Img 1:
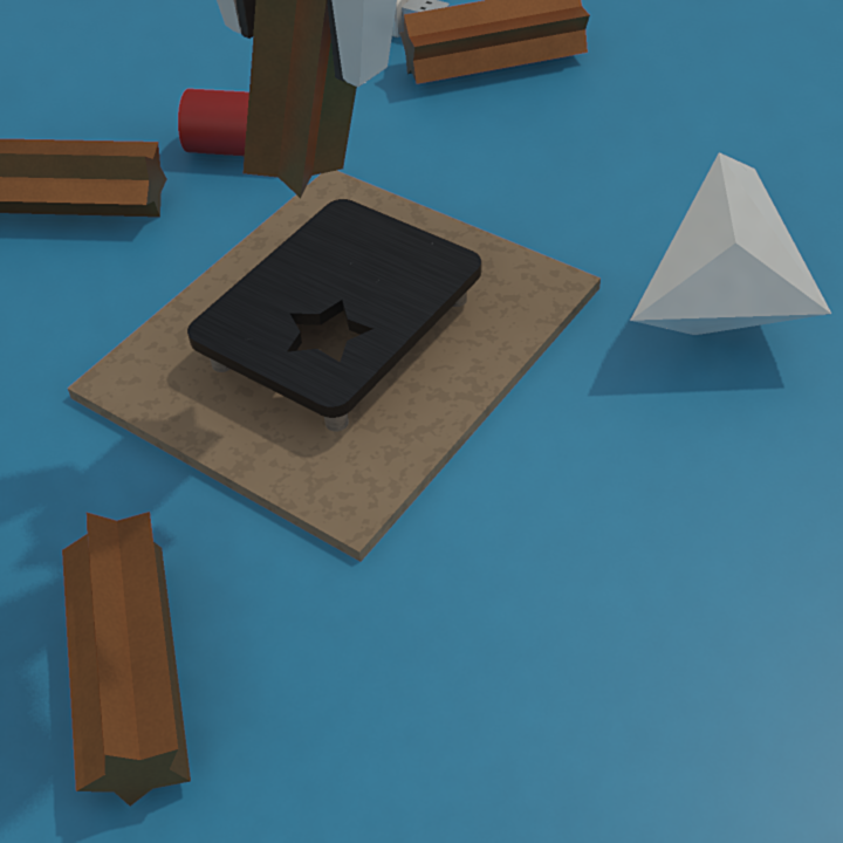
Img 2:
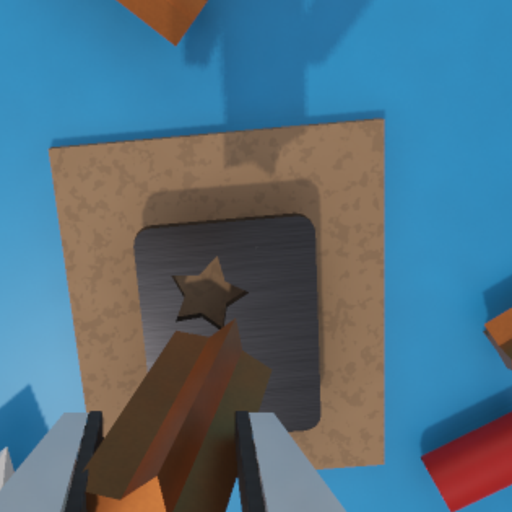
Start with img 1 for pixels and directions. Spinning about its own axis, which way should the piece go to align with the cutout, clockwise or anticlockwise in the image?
It should go anticlockwise.
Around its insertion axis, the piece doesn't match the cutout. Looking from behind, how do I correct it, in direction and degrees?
Counter-clockwise by 5°
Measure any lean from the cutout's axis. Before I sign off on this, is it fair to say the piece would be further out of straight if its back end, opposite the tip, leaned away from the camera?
No
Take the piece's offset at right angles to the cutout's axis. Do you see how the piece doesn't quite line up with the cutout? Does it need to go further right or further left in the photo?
It needs to go further right.
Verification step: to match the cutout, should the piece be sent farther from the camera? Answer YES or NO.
YES
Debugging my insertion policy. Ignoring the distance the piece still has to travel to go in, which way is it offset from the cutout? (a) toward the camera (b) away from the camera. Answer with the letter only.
a
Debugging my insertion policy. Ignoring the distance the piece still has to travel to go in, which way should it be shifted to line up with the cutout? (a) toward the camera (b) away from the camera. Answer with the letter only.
b
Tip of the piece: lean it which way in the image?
Right
